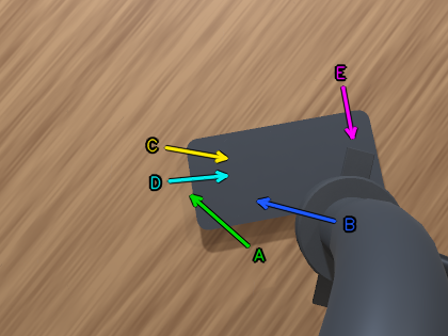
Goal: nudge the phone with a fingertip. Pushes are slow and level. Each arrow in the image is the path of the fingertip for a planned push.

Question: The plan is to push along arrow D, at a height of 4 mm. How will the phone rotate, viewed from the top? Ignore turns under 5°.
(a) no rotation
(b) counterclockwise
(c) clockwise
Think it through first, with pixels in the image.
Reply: The push goes from (169, 181) to (225, 175).
In the image, it goes mostly right.
The center of mass is at (284, 168).
The push's line passes through the center of mass.
Pushing right, through the center of mass, slides it with almost no turn.
Answer: a
